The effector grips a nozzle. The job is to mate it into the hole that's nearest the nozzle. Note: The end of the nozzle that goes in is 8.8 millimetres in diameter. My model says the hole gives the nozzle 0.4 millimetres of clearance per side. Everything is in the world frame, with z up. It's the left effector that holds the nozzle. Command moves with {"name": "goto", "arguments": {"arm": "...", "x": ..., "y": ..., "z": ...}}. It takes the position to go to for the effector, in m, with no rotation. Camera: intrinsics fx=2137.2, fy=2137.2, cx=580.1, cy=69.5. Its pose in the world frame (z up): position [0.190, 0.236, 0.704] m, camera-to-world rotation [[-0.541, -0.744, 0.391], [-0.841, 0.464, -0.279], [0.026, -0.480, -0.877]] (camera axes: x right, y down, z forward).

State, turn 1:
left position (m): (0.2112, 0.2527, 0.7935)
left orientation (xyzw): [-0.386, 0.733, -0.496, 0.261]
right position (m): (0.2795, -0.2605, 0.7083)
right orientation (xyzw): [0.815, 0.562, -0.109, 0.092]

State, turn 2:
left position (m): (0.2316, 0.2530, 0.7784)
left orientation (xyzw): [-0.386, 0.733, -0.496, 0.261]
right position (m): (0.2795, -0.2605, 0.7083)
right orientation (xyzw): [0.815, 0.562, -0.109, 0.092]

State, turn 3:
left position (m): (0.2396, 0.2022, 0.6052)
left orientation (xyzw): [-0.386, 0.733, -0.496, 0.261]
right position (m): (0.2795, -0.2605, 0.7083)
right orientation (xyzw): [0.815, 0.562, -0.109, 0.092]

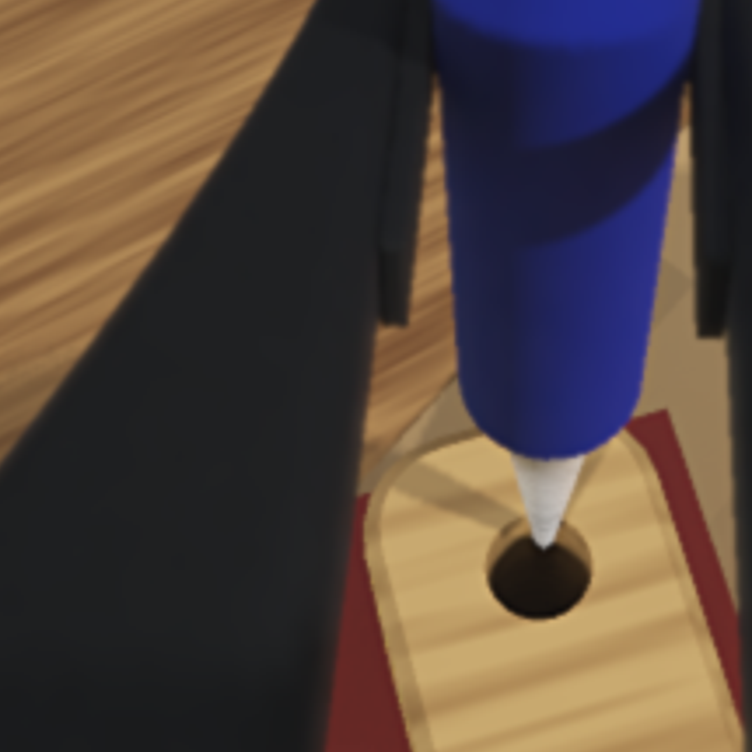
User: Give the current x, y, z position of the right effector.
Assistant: (0.2795, -0.2605, 0.7083)
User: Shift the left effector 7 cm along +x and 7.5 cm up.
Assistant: {"name": "goto", "arguments": {"arm": "left", "x": 0.3096, "y": 0.2022, "z": 0.6802}}
